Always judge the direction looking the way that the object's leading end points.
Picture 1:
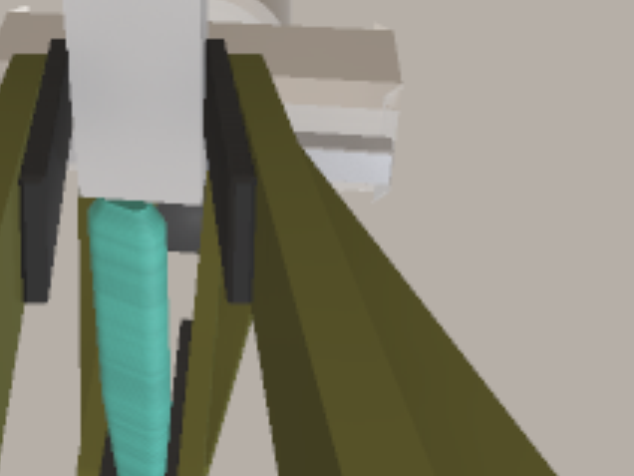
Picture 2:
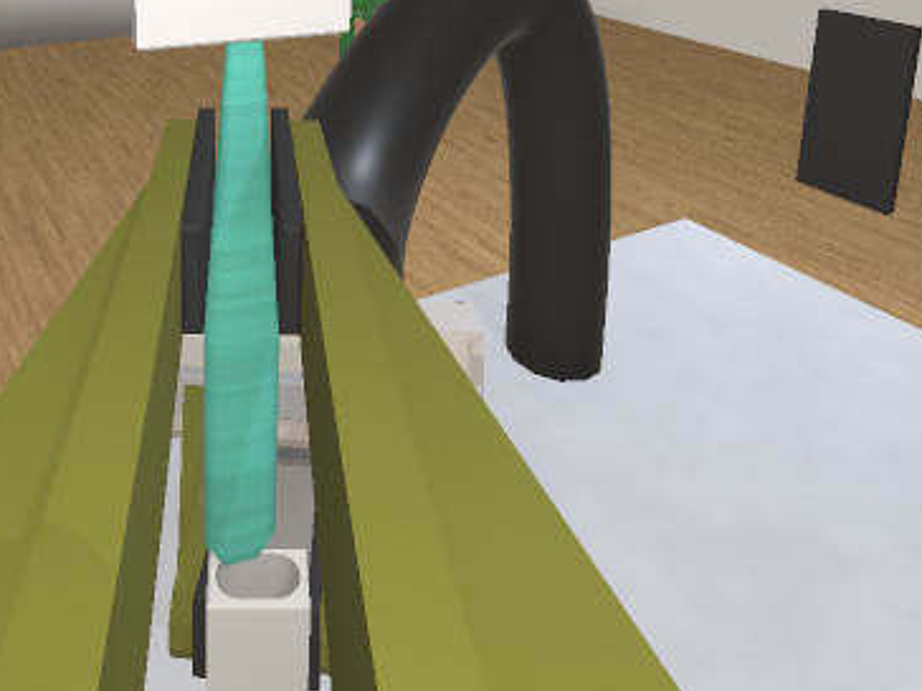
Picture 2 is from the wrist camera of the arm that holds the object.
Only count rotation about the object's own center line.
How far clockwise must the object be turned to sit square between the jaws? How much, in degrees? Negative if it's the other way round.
18
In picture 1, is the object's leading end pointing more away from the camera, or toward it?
Toward
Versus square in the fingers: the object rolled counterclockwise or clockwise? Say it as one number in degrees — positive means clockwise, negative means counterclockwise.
-18
